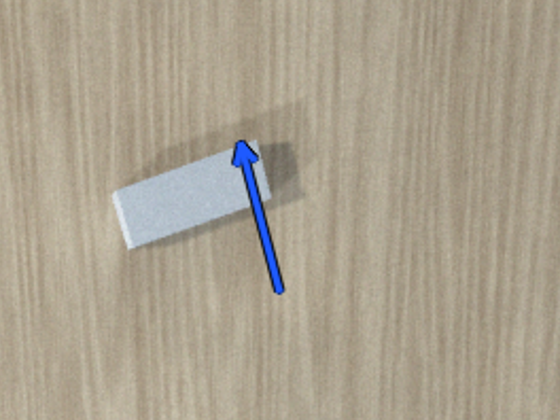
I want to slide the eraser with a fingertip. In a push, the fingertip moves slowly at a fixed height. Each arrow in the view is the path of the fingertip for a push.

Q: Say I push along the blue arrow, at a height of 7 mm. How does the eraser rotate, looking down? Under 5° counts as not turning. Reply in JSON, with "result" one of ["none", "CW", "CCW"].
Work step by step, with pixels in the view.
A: The push goes from [279, 290] to [241, 144].
In the view, it goes mostly up.
The center of mass is at [189, 196].
The push's line passes right of the center of mass.
Pushing up, right of the center of mass, turns it counterclockwise.
Answer: {"result": "CCW"}
